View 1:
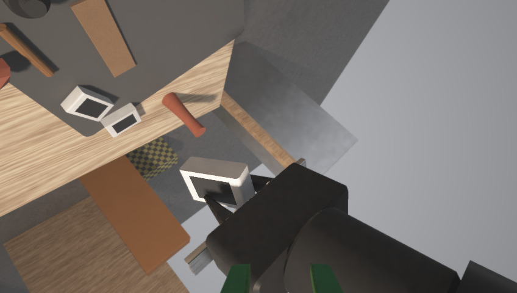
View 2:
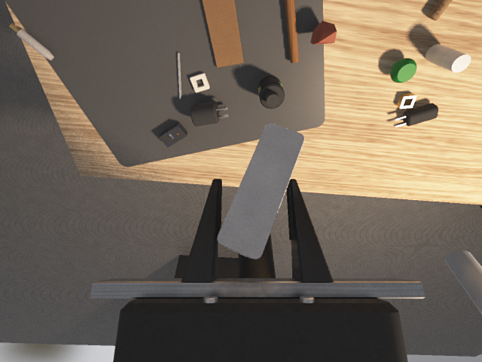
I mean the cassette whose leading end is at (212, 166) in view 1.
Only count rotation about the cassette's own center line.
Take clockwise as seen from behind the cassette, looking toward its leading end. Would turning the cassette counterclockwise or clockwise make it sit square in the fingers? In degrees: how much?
counterclockwise, 22.5 deg
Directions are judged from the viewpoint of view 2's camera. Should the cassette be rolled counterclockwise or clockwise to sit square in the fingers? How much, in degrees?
counterclockwise, 22.5 deg
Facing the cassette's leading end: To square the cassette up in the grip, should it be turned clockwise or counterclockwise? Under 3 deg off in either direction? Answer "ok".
clockwise
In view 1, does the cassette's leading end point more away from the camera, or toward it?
toward
